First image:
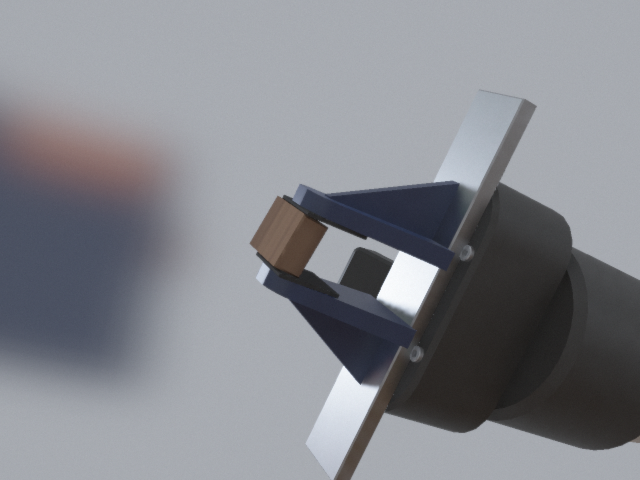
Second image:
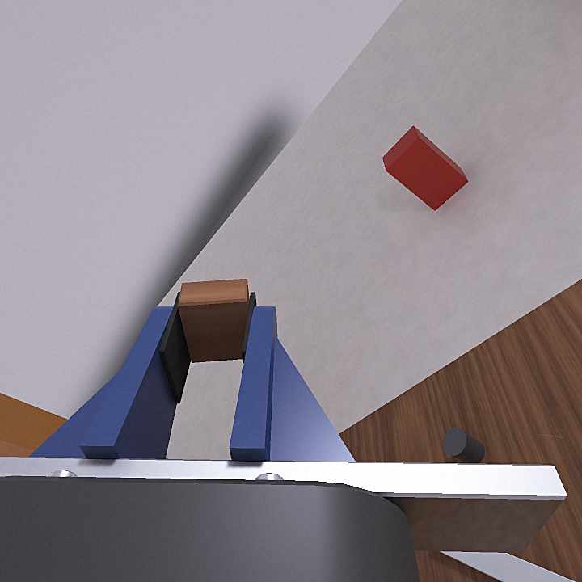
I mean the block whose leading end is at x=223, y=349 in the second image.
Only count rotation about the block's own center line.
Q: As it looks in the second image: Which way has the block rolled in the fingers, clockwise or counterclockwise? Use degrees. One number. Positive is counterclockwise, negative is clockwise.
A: 6.1

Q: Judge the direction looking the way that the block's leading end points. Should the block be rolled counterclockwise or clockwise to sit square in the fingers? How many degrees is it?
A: Clockwise, 6.1°

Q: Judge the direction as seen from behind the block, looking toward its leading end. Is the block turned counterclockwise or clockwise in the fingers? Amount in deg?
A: Counterclockwise, 6.1°

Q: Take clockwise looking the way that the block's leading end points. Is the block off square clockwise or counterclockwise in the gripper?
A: Counterclockwise
